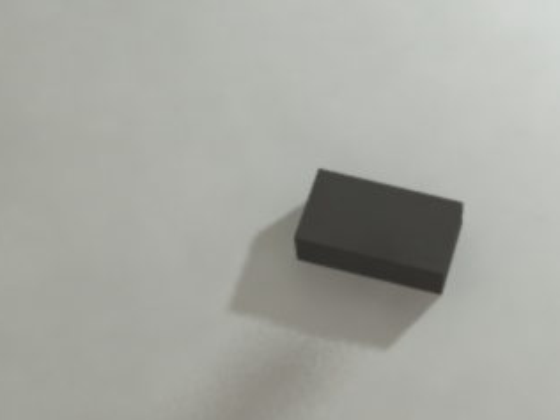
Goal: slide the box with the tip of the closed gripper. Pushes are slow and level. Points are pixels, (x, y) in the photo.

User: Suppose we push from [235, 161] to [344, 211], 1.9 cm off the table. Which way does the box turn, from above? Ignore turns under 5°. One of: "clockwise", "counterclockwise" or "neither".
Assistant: neither
